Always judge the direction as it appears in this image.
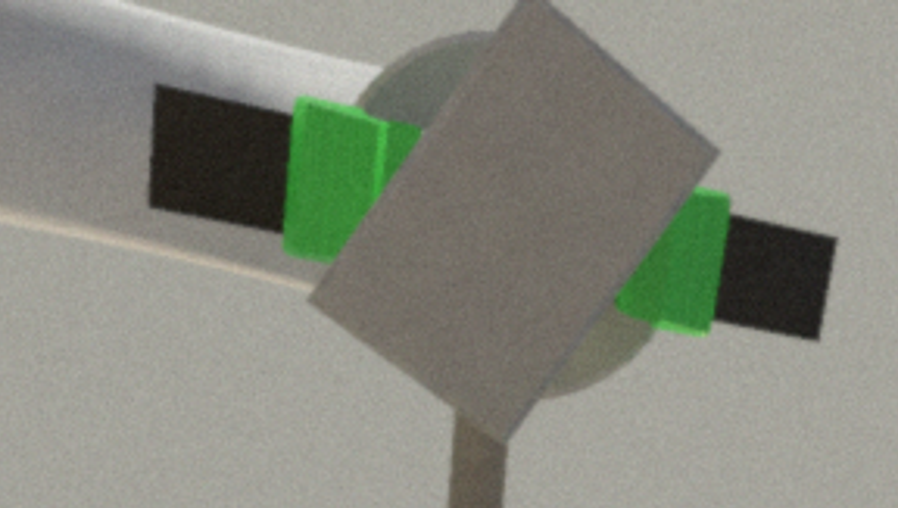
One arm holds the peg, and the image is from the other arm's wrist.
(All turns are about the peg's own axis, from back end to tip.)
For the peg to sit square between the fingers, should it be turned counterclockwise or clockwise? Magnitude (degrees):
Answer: 28° counterclockwise

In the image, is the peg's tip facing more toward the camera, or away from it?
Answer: toward
